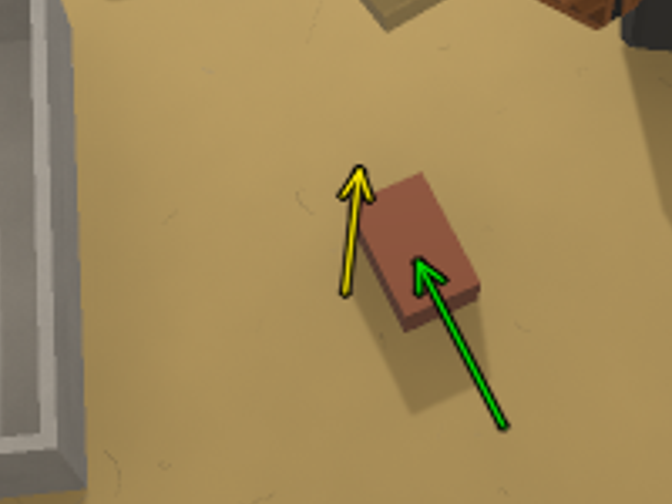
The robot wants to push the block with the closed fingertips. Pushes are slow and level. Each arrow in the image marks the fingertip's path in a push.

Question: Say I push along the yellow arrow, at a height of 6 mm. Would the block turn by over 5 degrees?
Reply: Yes.
